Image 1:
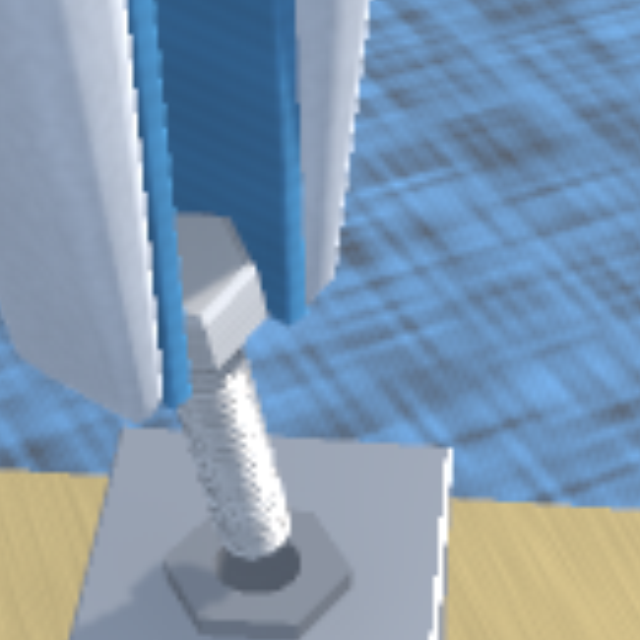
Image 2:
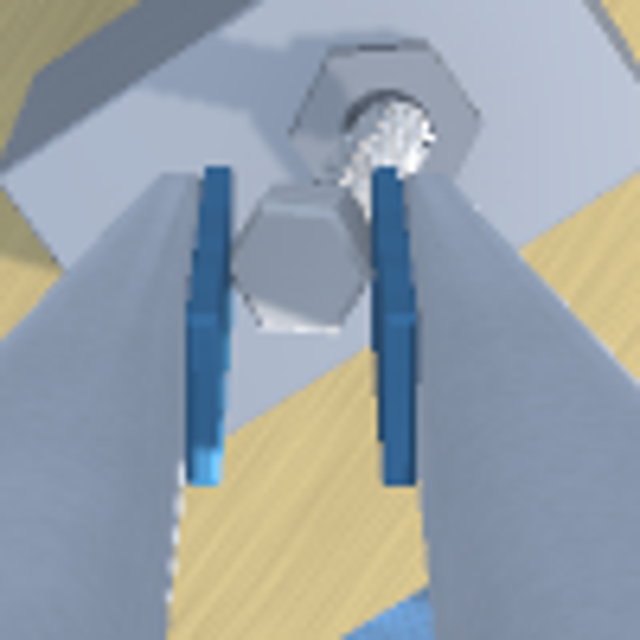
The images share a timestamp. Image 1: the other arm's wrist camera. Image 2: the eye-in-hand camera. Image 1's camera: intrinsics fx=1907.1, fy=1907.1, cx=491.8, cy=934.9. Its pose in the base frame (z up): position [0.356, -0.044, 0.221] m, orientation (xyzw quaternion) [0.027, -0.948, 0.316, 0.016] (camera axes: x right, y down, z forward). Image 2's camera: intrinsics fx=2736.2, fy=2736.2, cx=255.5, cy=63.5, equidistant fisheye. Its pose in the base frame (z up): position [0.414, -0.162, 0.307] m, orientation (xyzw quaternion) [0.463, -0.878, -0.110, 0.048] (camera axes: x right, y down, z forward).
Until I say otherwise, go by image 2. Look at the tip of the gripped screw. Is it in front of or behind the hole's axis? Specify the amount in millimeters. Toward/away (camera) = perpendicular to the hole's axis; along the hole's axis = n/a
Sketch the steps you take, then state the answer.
Image 2: tip at (395, 134), hole at (386, 132)
Image 1: tip at (254, 528), hole at (257, 563)
Let g be the gap along the axis, d the offset away from image 2's camera, and s the offset to the right in image 2
s ≈ 0.6 mm
In image 2 it looks 0.2 mm out along the axis: 0.26 g + 0.96 d - 0.01 s = 0.2
In image 1 it looks 2.3 mm out along the axis: 0.74 g - 0.4 d + 0.54 s = 2.3
Solving: g = 2.4 mm, d = -0.4 mm
So: in front, 0.4 mm
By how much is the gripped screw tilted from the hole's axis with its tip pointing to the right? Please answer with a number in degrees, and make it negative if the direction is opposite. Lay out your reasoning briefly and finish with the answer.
Tip at (395, 134)
20 mm back along its center line: (317, 241)
If it were straight, that would be at (406, 224)
The difference has a component of 90.4 px to the left
At about 17.11 px/mm, that's 90.4 / 17.11 = 5.3 mm
Its back end leans asin(5.3 / 20) = 15° that way, so its tip points to the right
So: 15
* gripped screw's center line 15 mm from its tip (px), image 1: (210, 382)
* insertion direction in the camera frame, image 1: [-0.05, 0.60, 0.80]
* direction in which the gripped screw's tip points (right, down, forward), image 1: [0.06, 0.38, 0.92]
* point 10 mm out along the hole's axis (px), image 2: (391, 174)
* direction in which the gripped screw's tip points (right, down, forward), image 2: [0.27, -0.29, 0.92]
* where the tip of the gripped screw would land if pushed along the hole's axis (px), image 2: (394, 125)
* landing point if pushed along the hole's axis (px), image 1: (256, 556)
